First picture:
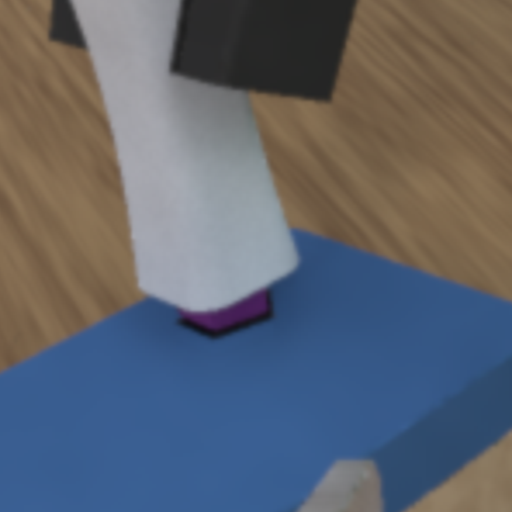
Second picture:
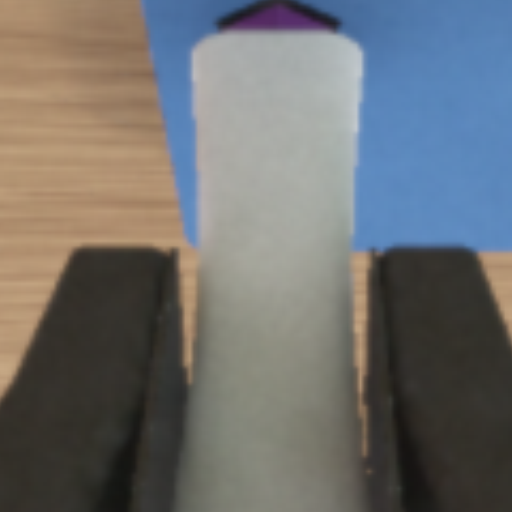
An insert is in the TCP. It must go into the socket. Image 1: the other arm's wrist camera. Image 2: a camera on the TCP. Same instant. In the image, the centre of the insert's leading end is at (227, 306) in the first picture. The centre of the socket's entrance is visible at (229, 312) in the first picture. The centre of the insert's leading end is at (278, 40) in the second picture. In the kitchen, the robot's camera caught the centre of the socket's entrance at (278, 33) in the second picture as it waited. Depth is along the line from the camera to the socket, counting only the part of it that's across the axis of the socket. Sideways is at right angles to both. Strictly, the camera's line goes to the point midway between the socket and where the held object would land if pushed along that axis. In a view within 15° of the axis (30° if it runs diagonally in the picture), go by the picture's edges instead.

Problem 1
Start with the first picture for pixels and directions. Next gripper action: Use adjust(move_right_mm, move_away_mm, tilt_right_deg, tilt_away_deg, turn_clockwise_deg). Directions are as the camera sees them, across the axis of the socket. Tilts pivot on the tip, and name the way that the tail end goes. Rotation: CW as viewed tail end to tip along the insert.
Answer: adjust(0.0, 0.0, 0, 0, 0)
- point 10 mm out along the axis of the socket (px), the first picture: (213, 247)
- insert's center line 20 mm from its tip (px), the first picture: (195, 173)
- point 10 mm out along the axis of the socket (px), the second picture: (277, 111)
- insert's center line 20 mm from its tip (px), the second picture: (276, 205)
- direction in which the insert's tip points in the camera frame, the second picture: [0.00, -0.85, 0.52]
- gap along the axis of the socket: 0.9 mm
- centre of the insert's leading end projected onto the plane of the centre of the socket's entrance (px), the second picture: (278, 33)
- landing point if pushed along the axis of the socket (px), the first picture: (229, 312)
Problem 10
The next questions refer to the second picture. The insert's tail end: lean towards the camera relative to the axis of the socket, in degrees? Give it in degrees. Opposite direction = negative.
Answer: 0
